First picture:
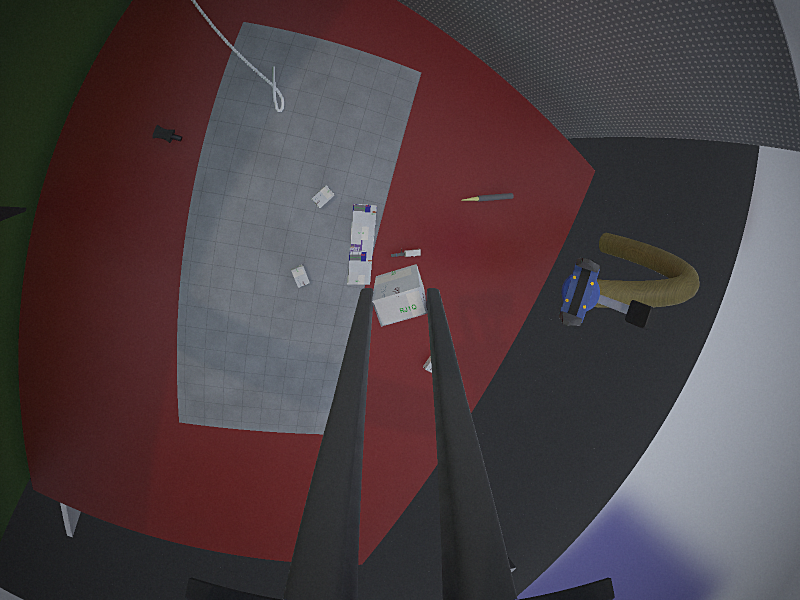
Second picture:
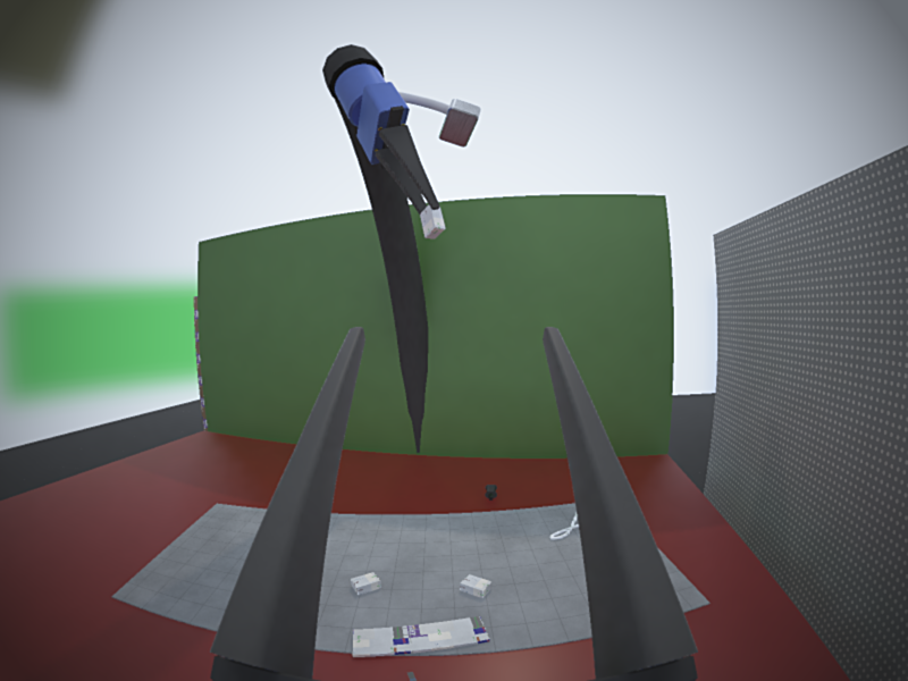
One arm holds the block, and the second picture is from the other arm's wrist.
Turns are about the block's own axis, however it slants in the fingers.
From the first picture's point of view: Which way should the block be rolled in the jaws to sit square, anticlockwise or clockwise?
Clockwise
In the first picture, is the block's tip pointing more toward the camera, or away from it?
Away
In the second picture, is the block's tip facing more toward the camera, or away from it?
Toward
